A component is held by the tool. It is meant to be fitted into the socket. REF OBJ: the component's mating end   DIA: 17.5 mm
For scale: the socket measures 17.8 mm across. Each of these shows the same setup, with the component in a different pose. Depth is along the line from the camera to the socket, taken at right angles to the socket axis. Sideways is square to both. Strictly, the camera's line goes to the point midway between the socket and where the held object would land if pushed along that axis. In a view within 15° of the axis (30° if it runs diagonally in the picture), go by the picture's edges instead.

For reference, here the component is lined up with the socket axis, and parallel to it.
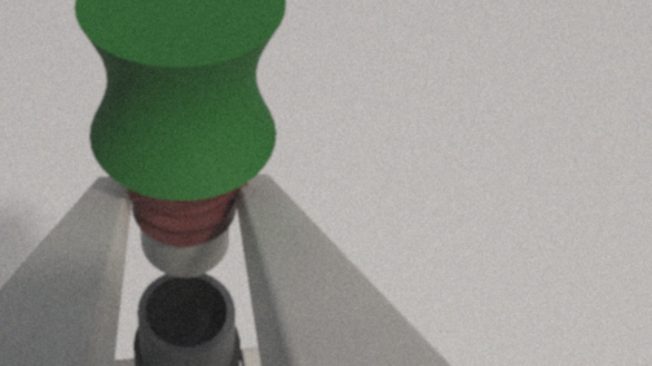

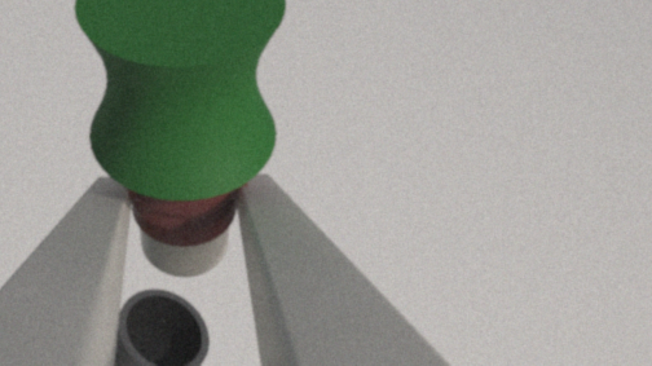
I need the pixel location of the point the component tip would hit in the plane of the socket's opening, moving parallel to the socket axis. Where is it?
(140, 323)
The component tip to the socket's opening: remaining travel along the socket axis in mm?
29.0 mm

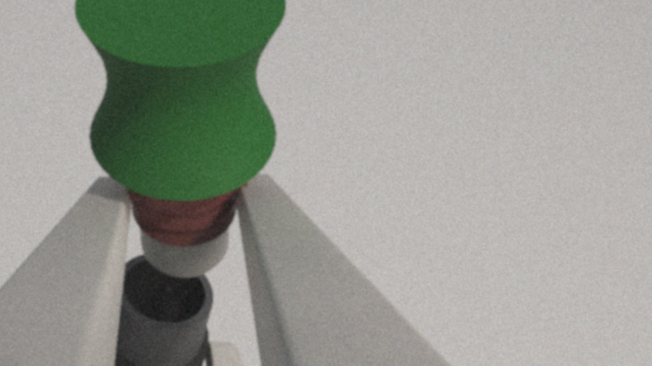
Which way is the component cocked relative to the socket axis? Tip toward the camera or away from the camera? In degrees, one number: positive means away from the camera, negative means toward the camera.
+10
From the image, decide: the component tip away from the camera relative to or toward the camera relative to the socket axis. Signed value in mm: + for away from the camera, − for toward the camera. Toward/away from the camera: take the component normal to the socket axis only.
-2.3
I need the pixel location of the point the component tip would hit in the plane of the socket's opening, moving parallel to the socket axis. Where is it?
(170, 299)
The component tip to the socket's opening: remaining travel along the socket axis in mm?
16.2 mm
